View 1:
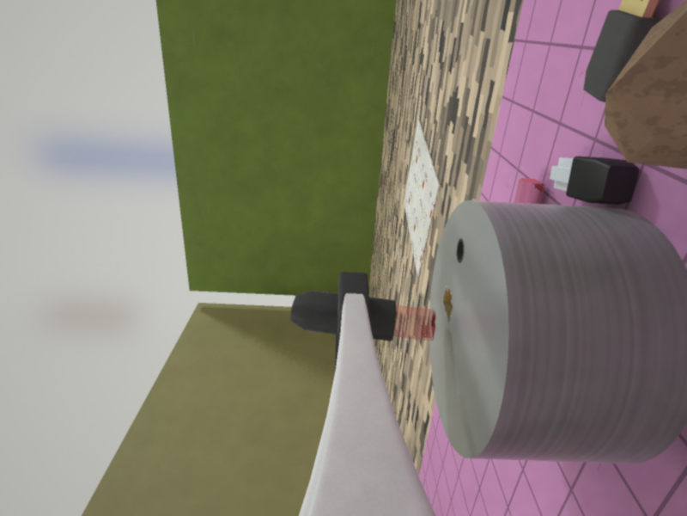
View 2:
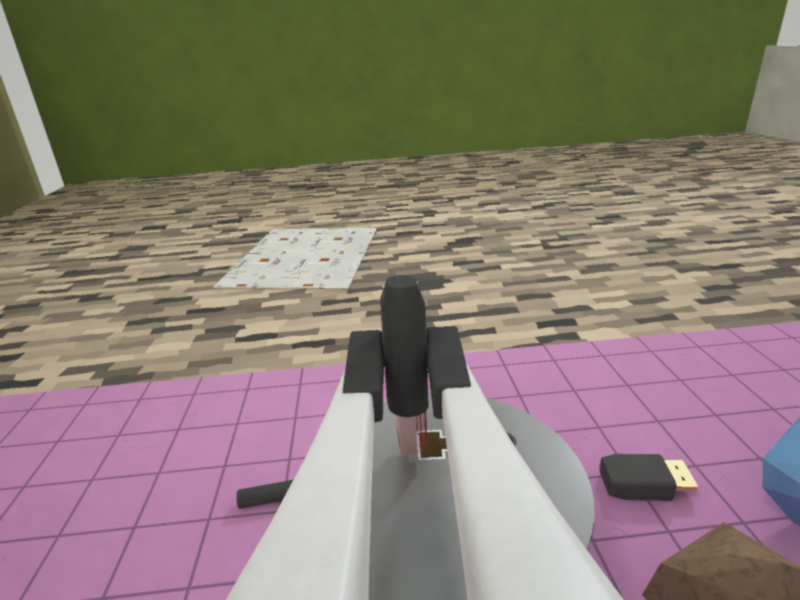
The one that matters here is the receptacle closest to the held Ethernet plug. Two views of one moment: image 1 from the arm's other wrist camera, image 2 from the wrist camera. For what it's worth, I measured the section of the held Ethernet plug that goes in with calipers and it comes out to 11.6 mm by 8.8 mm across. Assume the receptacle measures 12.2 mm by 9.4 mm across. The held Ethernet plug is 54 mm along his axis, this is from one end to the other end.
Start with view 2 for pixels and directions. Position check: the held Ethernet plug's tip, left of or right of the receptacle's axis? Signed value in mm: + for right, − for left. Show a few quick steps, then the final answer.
Tip at [409, 443], receptacle at [430, 444]
Gap along the axis ≈ 5.2 mm
Pushed straight in, it lands at [409, 455]
Its miss has a component of 20.8 px left
Scale that way ≈ 3.06 px/mm
Offset = 20.8 / 3.06 = 6.8 mm
=> -6.8

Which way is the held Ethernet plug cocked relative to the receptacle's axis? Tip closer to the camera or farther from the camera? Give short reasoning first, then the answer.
If it were straight, the held Ethernet plug would be seen about 48° from end-on
It's seen about 54° from end-on
Its rear end leans 54 - 48 = 6° farther from the camera, so its tip points closer to the camera
=> closer

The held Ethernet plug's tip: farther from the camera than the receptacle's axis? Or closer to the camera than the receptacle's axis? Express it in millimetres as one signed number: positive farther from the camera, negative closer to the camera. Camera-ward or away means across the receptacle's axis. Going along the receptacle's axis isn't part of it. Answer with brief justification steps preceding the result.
View 2: tip at [409, 443], receptacle at [430, 444]
View 1: tip at [433, 325], receptacle at [447, 304]
Let g be the gap along the axis, d the offset away from view 2's camera, and s the offset to the right in view 2
s ≈ -6.8 mm
In view 2 it looks 0.5 mm out along the axis: 0.74 g + 0.67 d + 0.02 s = 0.5
In view 1 it looks 5.2 mm out along the axis: 0.96 g + 0.21 d - 0.17 s = 5.2
Solving: g = 5.3 mm, d = -4.9 mm
=> -4.9

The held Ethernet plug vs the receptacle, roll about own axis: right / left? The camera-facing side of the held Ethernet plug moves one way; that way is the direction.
right
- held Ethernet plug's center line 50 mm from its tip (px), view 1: [304, 309]
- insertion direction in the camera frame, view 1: [1.00, 0.05, 0.03]
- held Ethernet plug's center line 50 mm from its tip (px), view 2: [402, 295]
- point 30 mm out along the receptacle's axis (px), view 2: [428, 368]
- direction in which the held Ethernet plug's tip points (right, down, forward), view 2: [0.05, 0.94, 0.34]
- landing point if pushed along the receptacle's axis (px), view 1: [446, 325]
